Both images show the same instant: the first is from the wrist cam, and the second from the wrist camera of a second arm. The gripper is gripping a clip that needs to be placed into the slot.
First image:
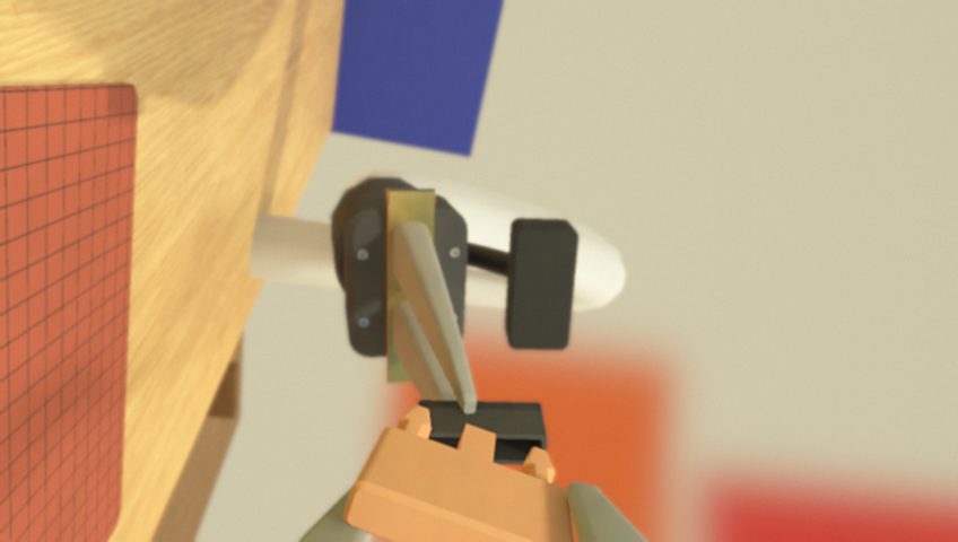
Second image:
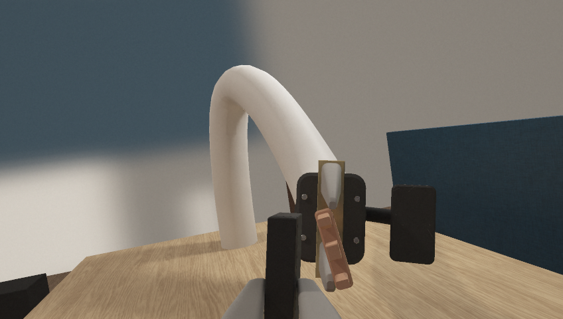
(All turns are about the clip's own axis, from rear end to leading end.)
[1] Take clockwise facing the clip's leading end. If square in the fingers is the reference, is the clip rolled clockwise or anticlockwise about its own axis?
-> anticlockwise
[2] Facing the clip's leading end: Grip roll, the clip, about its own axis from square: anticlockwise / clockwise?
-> anticlockwise
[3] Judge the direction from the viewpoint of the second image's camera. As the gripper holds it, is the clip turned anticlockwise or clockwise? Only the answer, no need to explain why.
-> anticlockwise
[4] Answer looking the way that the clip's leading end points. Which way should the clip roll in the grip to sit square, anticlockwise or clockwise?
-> anticlockwise
